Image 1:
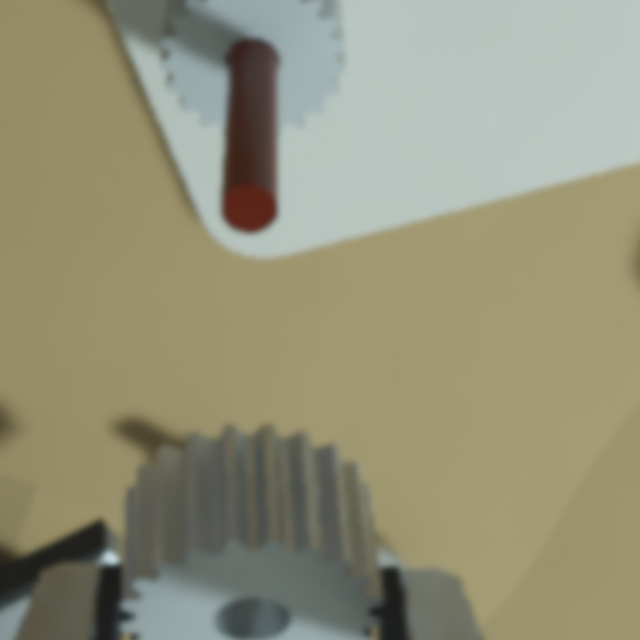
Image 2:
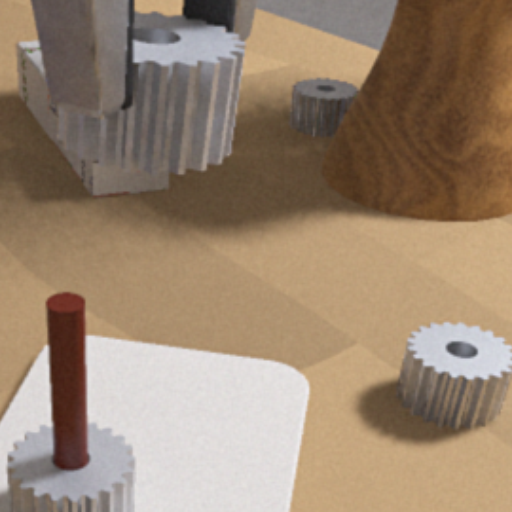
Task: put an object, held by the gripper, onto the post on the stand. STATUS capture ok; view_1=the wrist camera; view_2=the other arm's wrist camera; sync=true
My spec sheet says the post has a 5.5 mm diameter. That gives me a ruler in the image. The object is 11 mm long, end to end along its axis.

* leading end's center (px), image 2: x=144, y=140
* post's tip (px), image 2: x=65, y=302
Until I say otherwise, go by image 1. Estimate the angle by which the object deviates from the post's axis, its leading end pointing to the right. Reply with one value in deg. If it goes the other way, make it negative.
-2.3
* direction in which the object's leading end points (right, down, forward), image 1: [-0.05, -0.62, 0.78]
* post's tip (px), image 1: x=249, y=210
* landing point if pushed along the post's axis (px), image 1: x=251, y=312
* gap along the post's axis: 25.0 mm
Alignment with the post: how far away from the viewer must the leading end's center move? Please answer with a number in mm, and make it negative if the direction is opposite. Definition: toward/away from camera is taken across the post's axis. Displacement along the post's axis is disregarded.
-11.9
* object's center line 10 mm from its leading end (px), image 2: x=152, y=49
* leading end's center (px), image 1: x=247, y=506
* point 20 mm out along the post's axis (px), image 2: x=60, y=160
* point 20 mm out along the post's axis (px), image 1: x=246, y=356
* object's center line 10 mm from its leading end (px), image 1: x=251, y=605
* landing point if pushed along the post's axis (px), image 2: x=140, y=326
